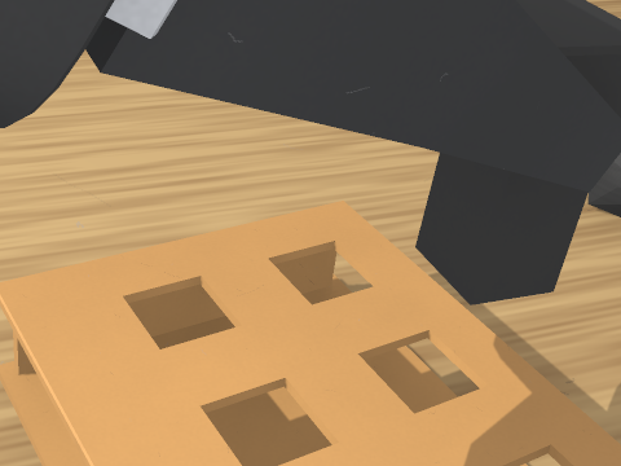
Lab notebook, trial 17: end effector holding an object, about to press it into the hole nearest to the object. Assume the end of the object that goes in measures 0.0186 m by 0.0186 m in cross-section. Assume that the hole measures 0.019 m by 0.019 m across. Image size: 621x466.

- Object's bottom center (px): (482, 271)
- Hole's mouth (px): (422, 369)
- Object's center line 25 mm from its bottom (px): (518, 153)
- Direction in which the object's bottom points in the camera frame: [-0.14, 0.87, 0.48]
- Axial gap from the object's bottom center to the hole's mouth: 27 mm
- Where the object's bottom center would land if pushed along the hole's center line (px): (453, 382)
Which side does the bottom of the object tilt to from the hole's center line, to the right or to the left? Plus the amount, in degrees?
2 degrees left
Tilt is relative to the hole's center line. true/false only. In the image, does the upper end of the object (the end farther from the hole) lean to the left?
false
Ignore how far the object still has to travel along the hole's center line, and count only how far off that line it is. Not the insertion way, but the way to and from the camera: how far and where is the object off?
1 mm too close to the camera
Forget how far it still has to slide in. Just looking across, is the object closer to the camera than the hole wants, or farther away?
closer
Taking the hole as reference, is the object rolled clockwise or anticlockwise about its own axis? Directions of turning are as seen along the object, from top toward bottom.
Clockwise
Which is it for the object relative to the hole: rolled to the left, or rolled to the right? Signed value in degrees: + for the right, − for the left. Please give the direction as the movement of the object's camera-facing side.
-7
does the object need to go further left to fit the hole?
yes
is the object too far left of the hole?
no
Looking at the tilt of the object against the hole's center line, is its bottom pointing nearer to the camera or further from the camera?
Nearer
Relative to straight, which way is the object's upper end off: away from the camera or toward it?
Its upper end is off away from the camera.
